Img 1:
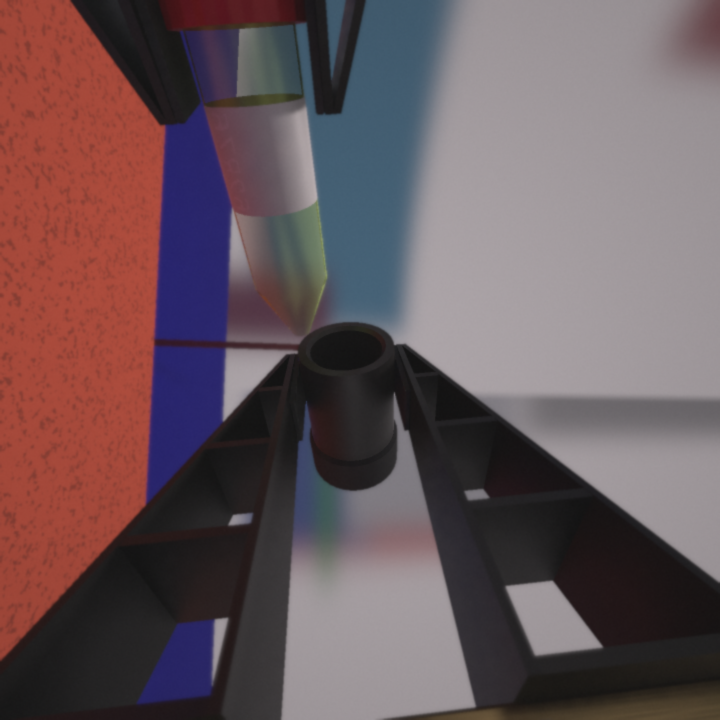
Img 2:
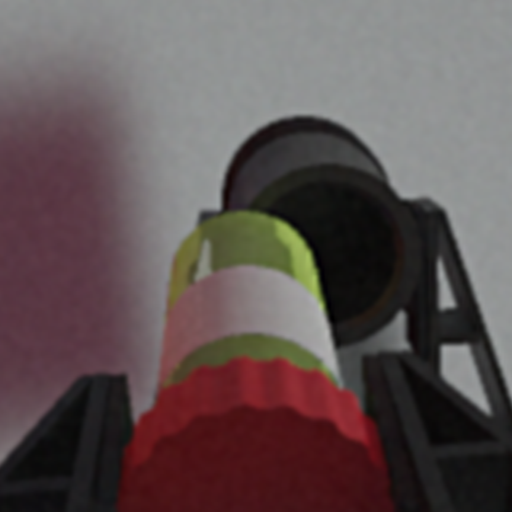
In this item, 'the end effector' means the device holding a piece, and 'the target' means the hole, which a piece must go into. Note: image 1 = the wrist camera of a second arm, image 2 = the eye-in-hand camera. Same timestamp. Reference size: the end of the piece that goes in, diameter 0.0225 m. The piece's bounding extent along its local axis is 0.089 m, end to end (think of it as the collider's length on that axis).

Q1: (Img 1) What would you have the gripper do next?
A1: Tilt the piece's back end 6 deg farther from the camera, pivoting on its tip. Shift the piece 14.6 mm right and 6.4 mm closer to the camera. Then guide it straight in.
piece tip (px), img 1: (301, 331)
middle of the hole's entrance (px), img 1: (345, 346)
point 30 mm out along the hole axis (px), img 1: (338, 261)
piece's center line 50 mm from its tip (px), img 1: (270, 176)
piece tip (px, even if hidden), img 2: (239, 239)
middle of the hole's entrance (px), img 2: (326, 258)
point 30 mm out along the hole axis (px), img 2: (345, 306)
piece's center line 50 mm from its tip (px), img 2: (247, 363)
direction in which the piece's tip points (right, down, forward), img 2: [-0.06, -0.41, 0.91]
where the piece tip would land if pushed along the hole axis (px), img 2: (239, 233)
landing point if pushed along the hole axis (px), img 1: (303, 341)
